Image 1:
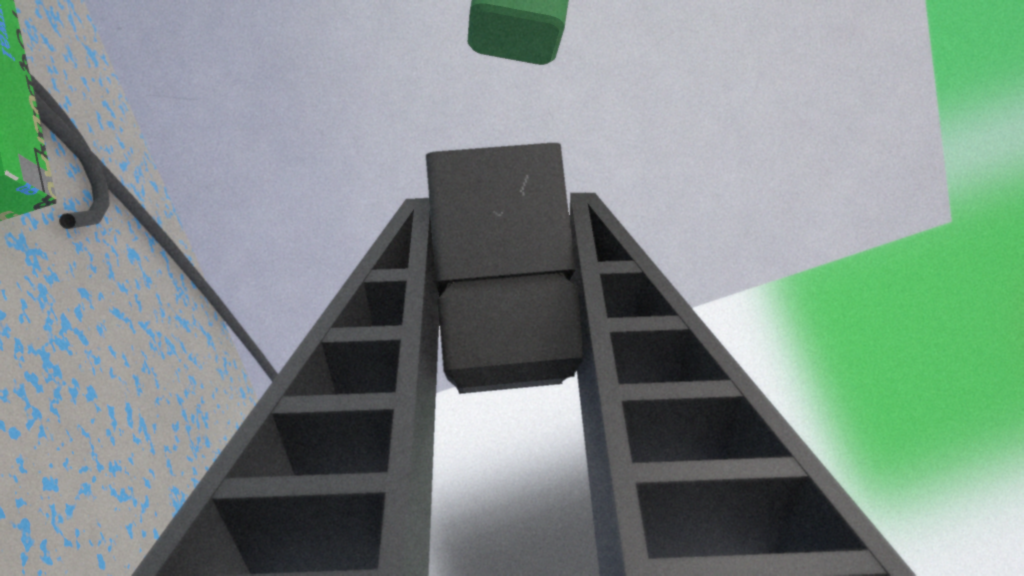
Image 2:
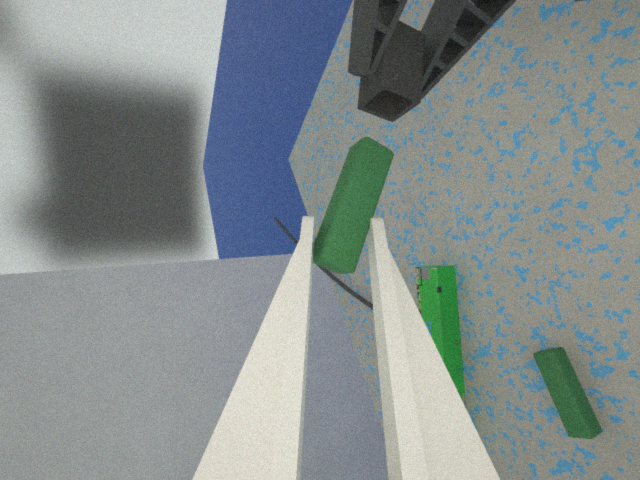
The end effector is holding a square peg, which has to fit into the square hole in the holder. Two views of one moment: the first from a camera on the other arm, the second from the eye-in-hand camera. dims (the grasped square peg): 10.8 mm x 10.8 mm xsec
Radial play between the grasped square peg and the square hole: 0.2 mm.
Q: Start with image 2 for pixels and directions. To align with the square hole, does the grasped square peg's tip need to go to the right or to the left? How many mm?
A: 3.5 mm right
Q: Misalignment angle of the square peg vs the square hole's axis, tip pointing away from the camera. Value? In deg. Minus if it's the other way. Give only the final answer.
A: 6
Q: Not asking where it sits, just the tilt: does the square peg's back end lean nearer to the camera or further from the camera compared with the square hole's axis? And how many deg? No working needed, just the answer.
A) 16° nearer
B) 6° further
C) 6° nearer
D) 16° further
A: C
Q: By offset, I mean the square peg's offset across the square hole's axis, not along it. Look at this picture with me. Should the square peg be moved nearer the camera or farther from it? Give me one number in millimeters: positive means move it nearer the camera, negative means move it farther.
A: -1.8 mm
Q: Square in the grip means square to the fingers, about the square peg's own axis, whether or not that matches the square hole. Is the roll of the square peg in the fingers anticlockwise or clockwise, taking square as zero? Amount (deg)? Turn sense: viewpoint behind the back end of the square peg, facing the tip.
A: 24° clockwise
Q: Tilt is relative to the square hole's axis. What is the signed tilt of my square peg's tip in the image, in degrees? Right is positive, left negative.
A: 13°
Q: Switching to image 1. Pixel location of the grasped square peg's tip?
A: [513, 39]
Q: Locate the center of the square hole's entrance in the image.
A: [492, 169]
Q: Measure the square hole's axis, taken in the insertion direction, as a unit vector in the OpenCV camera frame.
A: [0.10, 0.98, -0.18]
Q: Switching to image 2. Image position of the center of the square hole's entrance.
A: [388, 105]
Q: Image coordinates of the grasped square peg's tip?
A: [371, 150]
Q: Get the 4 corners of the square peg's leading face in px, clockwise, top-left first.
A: [350, 148], [366, 135], [394, 152], [376, 163]
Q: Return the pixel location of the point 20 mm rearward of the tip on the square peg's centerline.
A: [350, 211]
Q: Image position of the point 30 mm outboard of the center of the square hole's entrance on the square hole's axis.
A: [380, 200]
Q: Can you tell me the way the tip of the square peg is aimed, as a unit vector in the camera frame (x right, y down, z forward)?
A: [0.34, -0.91, 0.24]
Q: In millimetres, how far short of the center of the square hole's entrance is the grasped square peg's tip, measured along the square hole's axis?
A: 15.5 mm
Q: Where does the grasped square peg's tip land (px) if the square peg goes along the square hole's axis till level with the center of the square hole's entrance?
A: [376, 101]
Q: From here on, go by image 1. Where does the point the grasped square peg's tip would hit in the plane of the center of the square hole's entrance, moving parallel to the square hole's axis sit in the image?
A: [527, 168]
